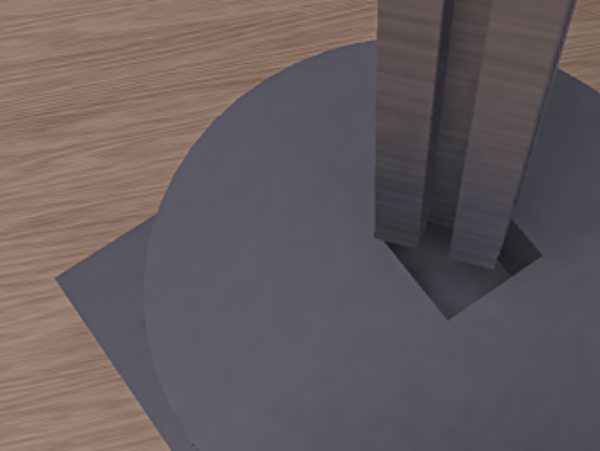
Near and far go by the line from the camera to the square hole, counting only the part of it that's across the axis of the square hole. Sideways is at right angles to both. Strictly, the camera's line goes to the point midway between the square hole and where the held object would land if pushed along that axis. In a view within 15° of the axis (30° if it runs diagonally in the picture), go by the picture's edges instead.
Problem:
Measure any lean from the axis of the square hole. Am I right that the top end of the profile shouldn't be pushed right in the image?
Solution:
No
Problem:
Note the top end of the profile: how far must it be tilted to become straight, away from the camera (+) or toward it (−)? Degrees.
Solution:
-6°
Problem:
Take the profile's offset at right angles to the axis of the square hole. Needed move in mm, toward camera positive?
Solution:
5.0 mm
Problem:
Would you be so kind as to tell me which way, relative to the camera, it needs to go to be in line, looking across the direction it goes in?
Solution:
Toward the camera
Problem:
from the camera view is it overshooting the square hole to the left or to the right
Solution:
to the left
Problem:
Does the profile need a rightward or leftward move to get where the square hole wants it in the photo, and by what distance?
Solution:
Rightward, 5.2 mm
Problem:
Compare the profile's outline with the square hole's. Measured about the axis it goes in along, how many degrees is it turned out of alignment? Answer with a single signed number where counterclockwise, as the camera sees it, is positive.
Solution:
+34 degrees
